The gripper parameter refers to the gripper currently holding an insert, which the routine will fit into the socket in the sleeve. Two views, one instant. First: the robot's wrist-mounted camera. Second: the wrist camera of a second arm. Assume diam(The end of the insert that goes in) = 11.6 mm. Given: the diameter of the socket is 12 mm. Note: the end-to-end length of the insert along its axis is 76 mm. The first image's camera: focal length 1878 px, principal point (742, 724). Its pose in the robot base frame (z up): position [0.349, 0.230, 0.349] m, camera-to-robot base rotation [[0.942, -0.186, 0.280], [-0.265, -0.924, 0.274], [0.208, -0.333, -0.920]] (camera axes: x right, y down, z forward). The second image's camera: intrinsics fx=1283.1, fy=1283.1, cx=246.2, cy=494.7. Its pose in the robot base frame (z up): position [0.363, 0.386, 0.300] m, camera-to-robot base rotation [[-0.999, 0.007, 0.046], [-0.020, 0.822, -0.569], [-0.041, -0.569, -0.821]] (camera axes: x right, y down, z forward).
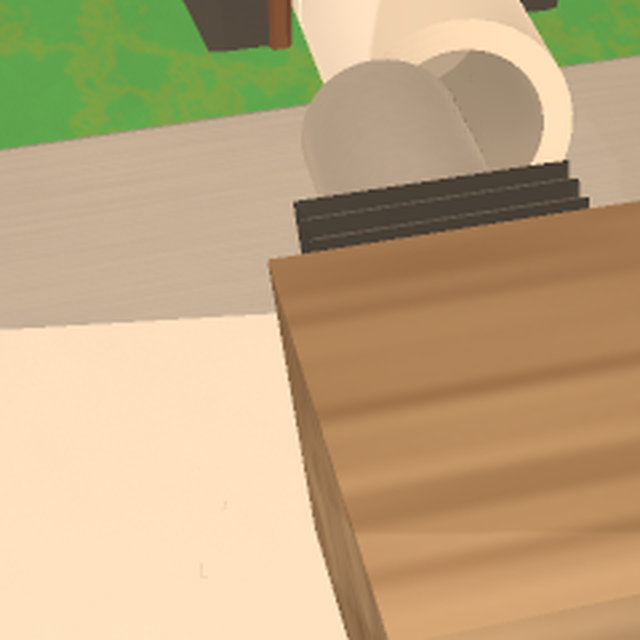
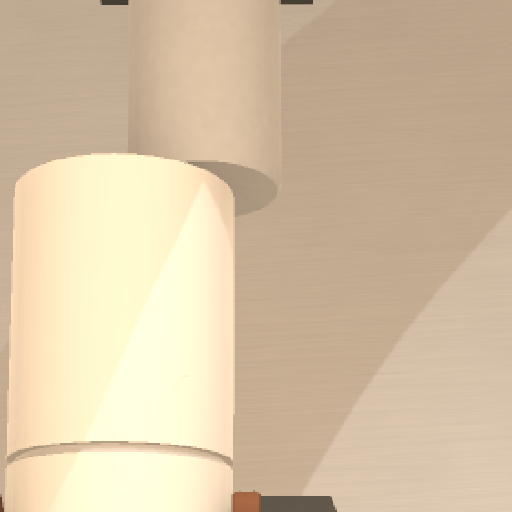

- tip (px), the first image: (381, 132)
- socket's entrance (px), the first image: (463, 129)
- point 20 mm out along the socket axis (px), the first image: (534, 273)
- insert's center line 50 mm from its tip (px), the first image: (573, 581)
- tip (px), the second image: (204, 191)
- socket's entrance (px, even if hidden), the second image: (125, 198)
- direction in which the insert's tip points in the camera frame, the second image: [0.00, 0.99, -0.16]
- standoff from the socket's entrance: 0 mm
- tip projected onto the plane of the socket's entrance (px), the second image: (204, 194)
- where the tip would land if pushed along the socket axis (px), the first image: (380, 131)

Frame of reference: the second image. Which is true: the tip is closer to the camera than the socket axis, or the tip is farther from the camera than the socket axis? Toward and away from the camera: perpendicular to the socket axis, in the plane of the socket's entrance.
closer

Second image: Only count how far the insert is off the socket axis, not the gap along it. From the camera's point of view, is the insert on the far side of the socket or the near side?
The near side

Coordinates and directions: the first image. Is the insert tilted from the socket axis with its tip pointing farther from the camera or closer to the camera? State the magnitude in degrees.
closer, 0.8 deg

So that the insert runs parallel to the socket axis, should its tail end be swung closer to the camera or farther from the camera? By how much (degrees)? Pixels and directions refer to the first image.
closer, 0.8 deg
